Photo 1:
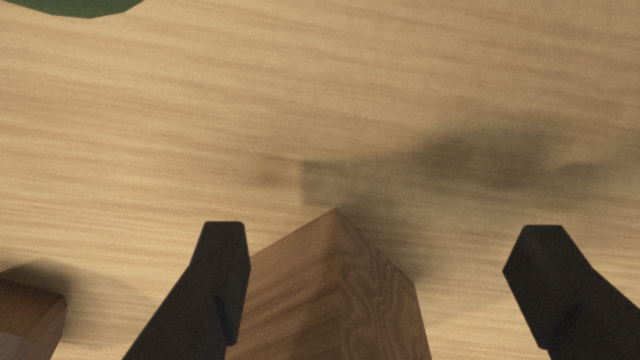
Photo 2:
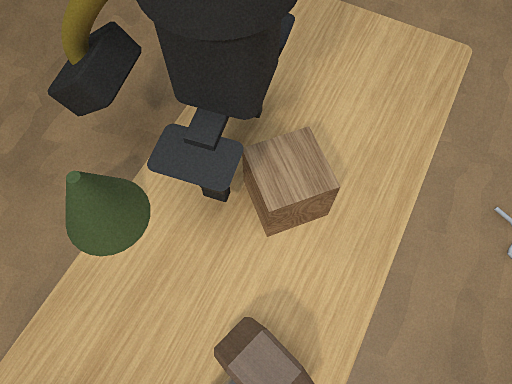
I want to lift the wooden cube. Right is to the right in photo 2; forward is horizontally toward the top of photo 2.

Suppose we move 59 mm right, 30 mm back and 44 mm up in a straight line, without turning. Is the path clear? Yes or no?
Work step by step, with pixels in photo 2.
Path of the gripper's tip: [234, 150] to [322, 155]
Height above the table: 27 mm to 71 mm
After 30 mm, a finger hits the wooden cube at [260, 192].
Answer: No
